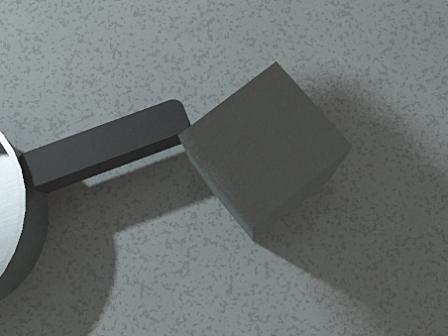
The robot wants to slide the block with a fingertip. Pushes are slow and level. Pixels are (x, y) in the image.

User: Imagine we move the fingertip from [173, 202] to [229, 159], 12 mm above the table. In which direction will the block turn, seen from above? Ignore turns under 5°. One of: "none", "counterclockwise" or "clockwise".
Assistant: clockwise

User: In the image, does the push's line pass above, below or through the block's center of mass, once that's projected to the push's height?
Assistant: Above it

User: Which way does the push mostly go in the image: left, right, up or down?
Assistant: right
